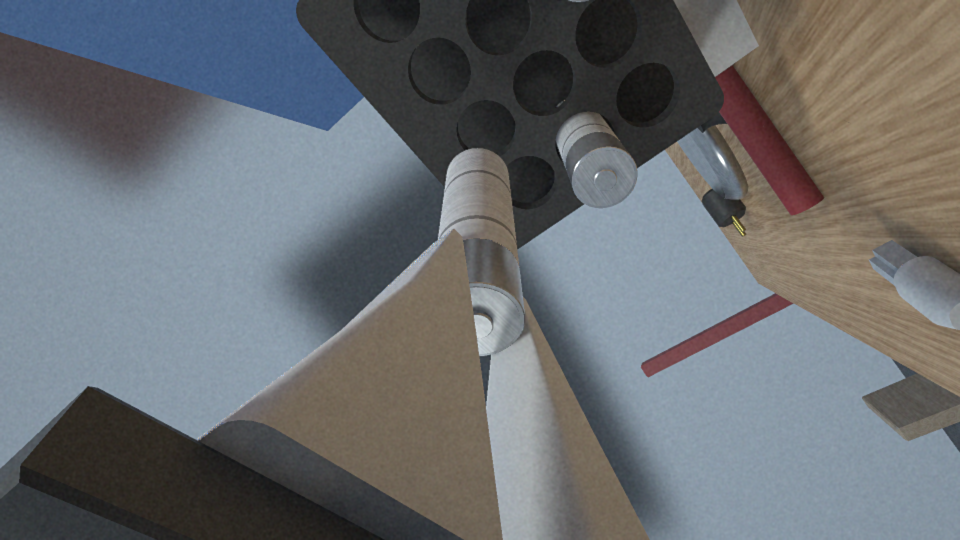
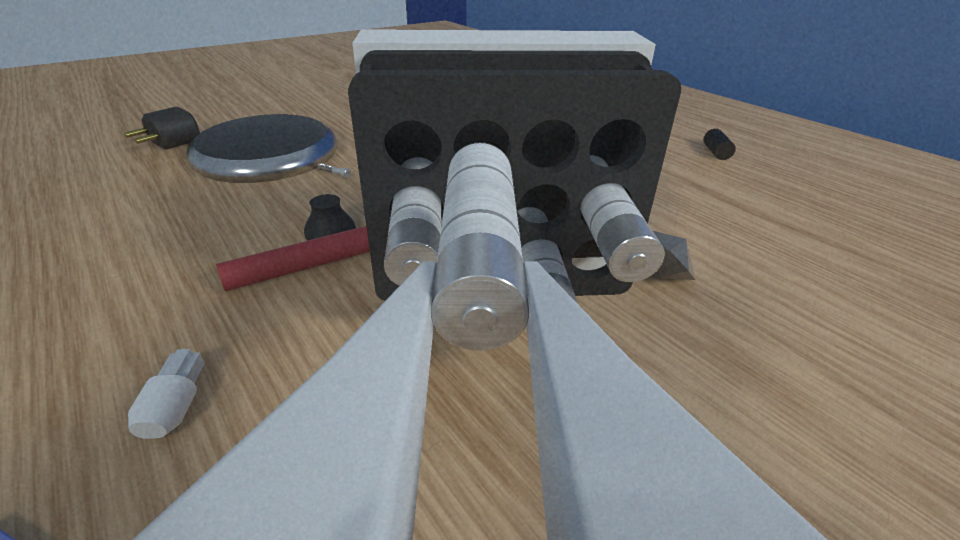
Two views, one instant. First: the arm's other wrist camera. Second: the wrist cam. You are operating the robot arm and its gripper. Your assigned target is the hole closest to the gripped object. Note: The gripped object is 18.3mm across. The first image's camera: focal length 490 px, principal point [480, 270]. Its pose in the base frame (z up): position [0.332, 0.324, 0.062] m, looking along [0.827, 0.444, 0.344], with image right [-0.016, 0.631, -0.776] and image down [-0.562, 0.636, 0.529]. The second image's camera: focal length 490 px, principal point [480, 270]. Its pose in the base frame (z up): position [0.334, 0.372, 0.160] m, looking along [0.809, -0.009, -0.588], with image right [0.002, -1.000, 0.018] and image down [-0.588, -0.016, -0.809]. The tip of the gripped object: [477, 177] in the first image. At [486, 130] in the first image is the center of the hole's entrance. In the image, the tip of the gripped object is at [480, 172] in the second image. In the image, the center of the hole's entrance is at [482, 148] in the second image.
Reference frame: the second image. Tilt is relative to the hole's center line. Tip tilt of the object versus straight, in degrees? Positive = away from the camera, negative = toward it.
+2°
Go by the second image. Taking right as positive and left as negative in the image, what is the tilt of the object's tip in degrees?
4°
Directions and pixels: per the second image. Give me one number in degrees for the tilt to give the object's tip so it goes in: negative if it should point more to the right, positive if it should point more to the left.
+4°
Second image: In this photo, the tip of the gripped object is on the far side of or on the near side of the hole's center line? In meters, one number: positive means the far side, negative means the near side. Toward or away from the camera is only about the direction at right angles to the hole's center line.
-0.005
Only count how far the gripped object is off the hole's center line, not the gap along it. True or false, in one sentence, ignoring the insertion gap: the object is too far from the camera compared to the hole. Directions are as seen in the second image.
False, it is not too far from the camera.
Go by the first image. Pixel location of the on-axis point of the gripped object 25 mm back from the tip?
[477, 218]
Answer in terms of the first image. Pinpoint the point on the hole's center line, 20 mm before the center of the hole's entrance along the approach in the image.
[485, 148]
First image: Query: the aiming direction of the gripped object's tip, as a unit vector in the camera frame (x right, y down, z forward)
[0.00, -0.57, 0.82]
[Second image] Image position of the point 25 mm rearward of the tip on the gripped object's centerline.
[480, 213]
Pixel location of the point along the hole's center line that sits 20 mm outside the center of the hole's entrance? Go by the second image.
[487, 173]
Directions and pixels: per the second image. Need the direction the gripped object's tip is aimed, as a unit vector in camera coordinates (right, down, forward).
[0.00, -0.57, 0.82]
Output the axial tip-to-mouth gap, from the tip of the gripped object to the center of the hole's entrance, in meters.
0.030
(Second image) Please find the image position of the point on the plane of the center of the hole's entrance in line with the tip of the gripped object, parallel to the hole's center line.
[473, 135]
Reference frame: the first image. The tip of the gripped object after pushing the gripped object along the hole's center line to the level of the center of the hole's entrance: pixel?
[480, 146]
